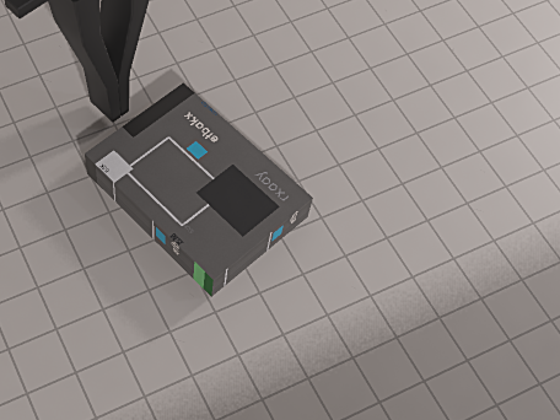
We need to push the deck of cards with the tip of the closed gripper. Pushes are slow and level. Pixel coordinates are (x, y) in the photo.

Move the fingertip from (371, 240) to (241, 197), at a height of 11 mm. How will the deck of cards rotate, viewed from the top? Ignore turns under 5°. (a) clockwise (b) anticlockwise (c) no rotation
c
